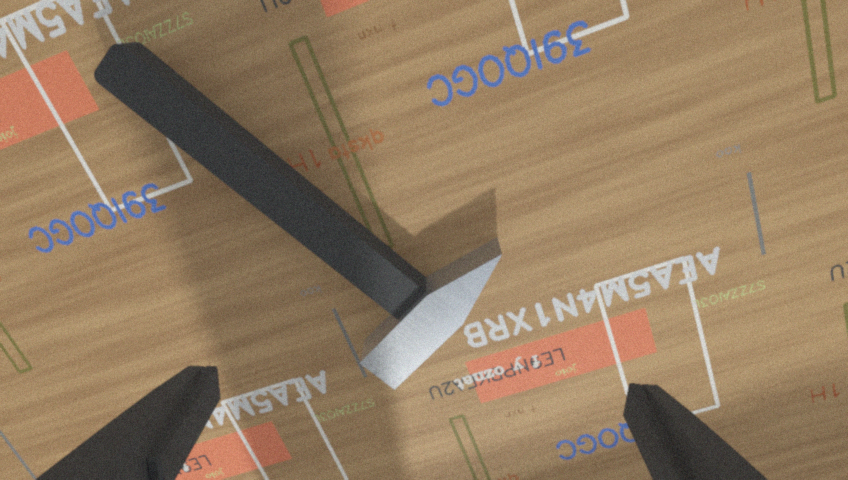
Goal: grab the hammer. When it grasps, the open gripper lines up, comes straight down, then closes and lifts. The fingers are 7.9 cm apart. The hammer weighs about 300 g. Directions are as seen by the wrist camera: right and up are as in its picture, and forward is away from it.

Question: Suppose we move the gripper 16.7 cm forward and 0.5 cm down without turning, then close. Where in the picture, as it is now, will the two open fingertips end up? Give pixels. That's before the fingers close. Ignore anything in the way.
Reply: [340, 309] and [507, 316]

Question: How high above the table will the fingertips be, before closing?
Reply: 1.9 cm

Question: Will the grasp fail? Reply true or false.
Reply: false

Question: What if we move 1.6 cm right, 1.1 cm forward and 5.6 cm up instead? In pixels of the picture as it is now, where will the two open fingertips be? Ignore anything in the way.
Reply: [310, 109] and [680, 123]

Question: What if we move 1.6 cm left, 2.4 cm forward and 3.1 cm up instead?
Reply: [187, 224] and [523, 237]

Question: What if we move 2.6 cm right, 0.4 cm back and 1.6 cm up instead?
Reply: [349, 299] and [769, 316]

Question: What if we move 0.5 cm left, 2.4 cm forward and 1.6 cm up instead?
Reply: [232, 290] and [568, 303]

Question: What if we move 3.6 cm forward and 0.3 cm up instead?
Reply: [268, 334] and [577, 347]

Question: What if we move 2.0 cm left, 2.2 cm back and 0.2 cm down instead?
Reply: [50, 425] and [547, 445]

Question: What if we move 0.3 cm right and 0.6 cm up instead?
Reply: [236, 352] and [641, 368]
